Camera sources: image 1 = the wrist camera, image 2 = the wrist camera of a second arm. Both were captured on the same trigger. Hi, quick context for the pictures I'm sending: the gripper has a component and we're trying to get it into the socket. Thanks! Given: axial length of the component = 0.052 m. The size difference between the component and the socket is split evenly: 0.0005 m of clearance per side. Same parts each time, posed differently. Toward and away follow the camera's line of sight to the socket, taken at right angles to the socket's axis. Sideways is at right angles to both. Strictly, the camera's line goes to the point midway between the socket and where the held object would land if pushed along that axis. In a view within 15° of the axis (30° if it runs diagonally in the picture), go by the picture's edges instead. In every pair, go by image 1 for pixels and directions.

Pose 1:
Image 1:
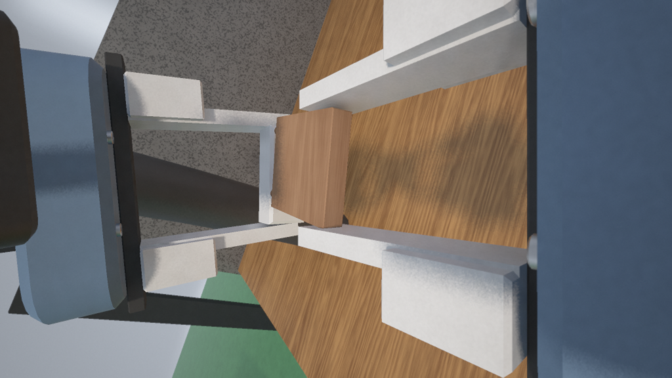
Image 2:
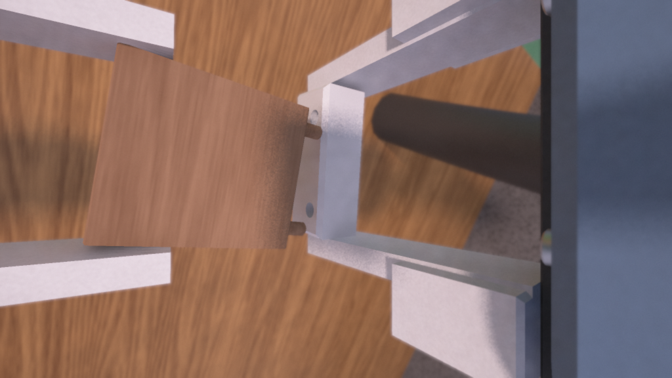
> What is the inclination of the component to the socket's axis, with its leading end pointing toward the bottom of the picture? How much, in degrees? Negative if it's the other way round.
-8
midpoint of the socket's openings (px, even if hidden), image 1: [282, 173]

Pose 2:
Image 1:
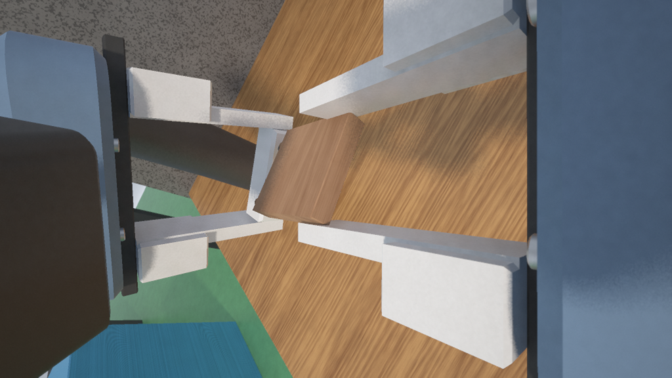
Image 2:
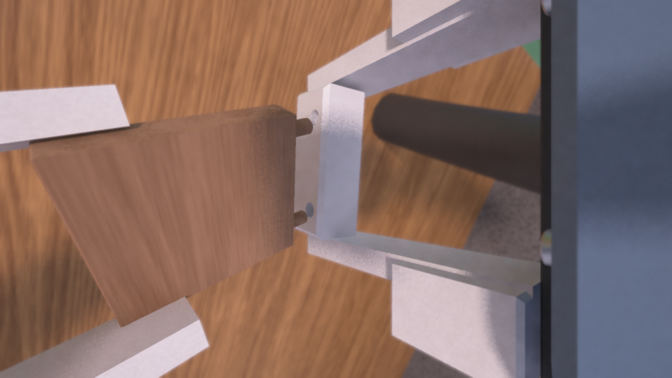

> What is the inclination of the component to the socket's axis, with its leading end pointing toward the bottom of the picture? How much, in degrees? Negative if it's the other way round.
15
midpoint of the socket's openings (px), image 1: [277, 177]
